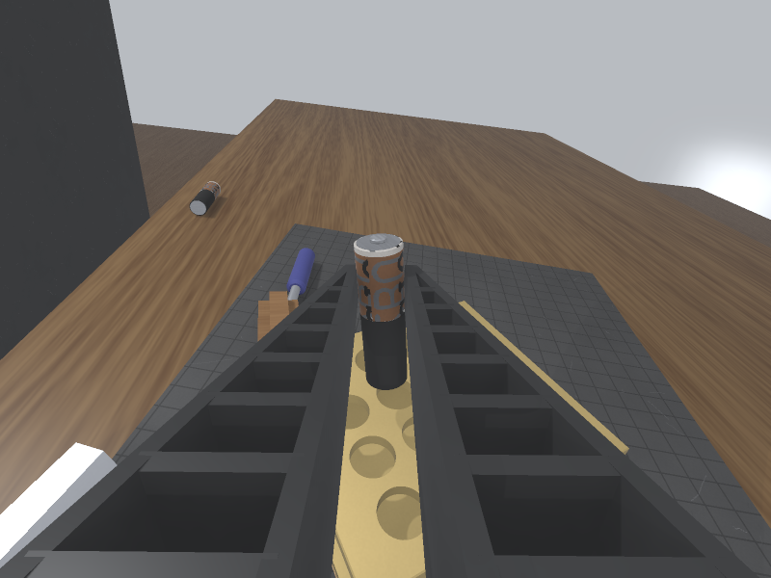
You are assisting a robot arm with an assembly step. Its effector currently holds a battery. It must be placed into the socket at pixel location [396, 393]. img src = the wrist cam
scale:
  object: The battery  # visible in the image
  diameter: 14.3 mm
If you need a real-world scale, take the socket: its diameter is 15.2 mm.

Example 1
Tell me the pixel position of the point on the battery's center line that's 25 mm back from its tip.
(382,315)
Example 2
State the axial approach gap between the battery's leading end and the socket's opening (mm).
15.1
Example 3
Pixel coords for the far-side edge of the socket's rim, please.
(397,378)
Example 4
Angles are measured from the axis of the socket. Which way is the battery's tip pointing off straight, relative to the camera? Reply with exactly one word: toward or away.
toward
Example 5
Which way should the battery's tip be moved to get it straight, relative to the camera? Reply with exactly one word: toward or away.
away
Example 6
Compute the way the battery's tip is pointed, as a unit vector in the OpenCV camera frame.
[0.06, 0.89, 0.46]
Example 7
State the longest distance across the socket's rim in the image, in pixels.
40
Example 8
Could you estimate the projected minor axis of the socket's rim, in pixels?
31
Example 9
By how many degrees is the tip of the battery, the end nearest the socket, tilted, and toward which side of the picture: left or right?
6° to the right
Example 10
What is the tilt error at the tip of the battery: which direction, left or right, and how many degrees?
Right, 6°
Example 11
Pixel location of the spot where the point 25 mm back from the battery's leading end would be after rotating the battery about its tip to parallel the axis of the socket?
(390,320)
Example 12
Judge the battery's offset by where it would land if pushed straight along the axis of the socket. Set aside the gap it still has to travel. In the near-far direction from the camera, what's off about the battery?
It's too near the camera.
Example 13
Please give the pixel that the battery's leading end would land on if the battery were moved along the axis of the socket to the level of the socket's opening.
(384,405)
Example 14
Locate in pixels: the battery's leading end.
(386,376)
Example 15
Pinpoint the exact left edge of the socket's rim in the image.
(376,391)
